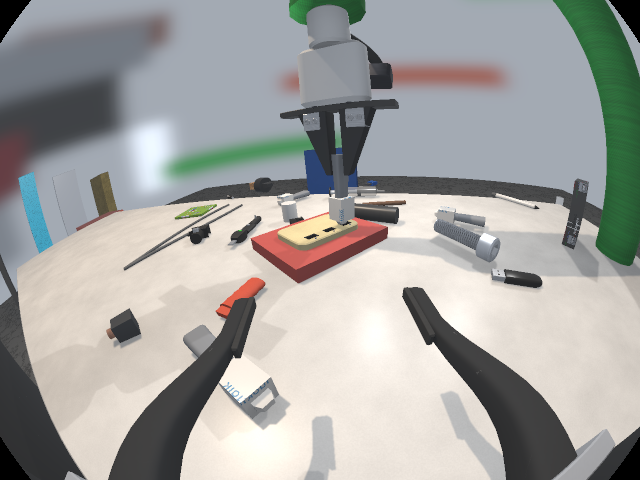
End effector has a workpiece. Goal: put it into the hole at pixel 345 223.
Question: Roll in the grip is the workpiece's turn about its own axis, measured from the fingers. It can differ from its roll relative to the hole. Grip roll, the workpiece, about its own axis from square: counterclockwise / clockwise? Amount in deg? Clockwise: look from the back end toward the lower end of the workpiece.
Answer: Unclear from this view: probably between 47.0° clockwise and 4.0° clockwise. I'd look again from closer, or from another side.
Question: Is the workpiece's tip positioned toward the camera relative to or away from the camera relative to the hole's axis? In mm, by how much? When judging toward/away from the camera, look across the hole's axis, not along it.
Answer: Can't tell exactly from this view: somewhere between 15.0 mm toward and 1.0 mm toward. I'd look again from closer, or from another side.
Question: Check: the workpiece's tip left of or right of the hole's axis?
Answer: Left
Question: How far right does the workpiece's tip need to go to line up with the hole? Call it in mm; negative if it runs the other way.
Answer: 3.4
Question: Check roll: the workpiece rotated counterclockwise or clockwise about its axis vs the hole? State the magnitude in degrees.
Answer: Unclear from this view: probably between 18.0° clockwise and 25.0° counterclockwise. A closer look or another angle would help.
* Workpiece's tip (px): (342, 223)
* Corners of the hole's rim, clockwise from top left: (339, 224), (346, 221), (351, 222), (343, 225)
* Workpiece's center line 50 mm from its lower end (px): (340, 175)
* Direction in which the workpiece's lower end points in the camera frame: [0.05, 0.92, 0.39]
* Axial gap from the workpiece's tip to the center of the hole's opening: 3.0 mm
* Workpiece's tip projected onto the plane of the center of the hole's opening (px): (342, 226)
